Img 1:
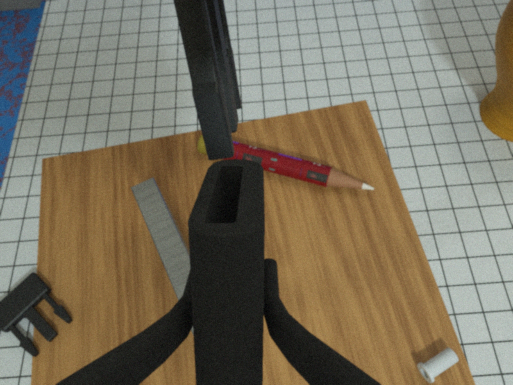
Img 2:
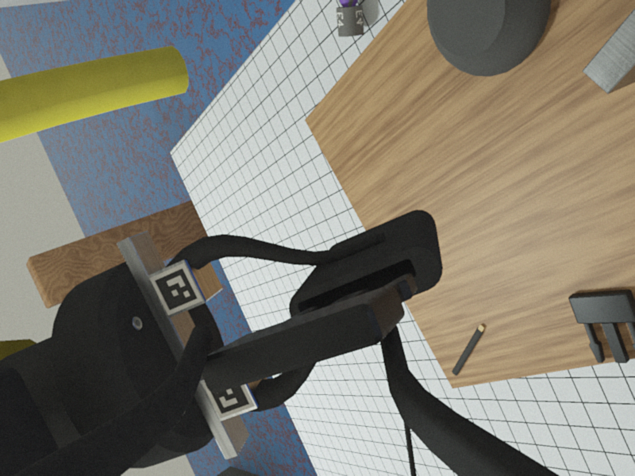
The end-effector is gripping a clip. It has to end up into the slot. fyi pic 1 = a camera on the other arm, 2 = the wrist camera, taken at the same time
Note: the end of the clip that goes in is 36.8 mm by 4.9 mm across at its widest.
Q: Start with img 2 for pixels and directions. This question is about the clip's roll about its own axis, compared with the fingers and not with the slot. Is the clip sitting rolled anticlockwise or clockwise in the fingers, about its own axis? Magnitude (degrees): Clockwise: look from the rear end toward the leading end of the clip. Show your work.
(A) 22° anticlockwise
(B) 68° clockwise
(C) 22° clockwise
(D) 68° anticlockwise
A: Across its leading end, its midline runs from [356, 291] to [362, 308]
Square in the fingers, that would run from [359, 291] to [359, 308]
So it's rolled about 22° anticlockwise
Final answer: A
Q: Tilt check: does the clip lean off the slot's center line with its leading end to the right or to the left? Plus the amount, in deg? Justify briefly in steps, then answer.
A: Leading end at [359, 300]
30 mm back along its center line: [319, 327]
If it were straight, that would be at [345, 339]
The difference has a component of 28.5 px to the left
At about 4.44 px/mm, that's 28.5 / 4.44 = 6.4 mm
Its rear end leans asin(6.4 / 30) = 12° that way, so its leading end points to the right
Final answer: 12° right
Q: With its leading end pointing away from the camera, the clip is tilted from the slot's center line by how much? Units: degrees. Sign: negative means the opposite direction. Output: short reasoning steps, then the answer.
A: Leading end at [359, 300]
30 mm back along its center line: [319, 327]
If it were straight, that would be at [345, 339]
The difference has a component of 0.4 px nearer to the camera
At about 4.13 px/mm, that's 0.4 / 4.13 = 0.1 mm
Its rear end leans asin(0.1 / 30) = 0° that way
Final answer: 0
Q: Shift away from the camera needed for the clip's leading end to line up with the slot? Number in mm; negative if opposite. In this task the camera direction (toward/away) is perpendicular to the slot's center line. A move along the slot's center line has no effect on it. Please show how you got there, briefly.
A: Img 2: leading end at [359, 300], slot at [355, 290]
Img 1: leading end at [227, 128], slot at [227, 189]
Let g be the gap along the axis, d the offset away from img 2's camera, and s the offset to the right in img 2
s ≈ 2.1 mm
In img 2 it looks 2.1 mm out along the axis: 0.3 g + 0.95 d - 0.02 s = 2.1
In img 1 it looks 13.6 mm out along the axis: 0.94 g - 0.25 d + 0.22 s = 13.6
Solving: g = 13.4 mm, d = -2.0 mm
Final answer: +2.0
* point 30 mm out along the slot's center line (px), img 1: [224, 51]
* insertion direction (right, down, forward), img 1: [-0.01, 0.94, 0.34]
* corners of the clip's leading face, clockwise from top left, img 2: [305, 309], [411, 272], [417, 289], [311, 325]
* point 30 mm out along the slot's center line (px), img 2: [341, 323]
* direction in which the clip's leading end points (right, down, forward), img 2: [0.36, -0.10, 0.93]
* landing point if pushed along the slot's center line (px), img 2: [364, 286]
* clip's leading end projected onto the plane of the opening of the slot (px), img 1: [228, 185]
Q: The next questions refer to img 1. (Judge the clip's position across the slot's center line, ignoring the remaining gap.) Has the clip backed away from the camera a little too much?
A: Yes
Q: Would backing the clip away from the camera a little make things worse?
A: Yes
